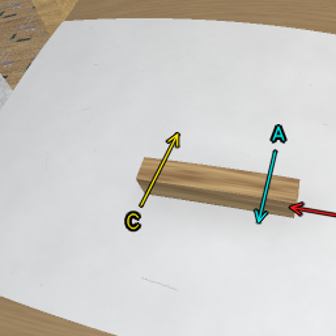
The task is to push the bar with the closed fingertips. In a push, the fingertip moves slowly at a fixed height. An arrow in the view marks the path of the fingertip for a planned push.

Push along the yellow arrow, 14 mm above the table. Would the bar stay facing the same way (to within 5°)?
No.
